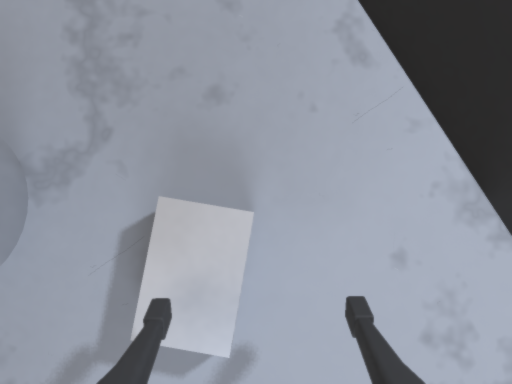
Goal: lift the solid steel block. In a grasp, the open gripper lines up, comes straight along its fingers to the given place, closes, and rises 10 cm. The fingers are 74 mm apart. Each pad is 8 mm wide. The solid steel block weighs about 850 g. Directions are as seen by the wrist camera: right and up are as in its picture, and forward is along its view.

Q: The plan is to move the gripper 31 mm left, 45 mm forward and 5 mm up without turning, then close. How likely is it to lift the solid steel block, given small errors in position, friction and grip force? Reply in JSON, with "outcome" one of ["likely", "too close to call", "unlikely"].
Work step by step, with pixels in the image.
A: Open fingertips: (131, 275) and (269, 273)
Their height above the table: 12 mm
Way in: clear.
The fingers overlap it by 23 mm from their tips.
Width at the pads: 51 mm
Once gripped, the pads press on it about 10° from head-on.
Weight: about 850 g
Center of mass: (198, 272)
The pads can hold that.
Answer: {"outcome": "likely"}
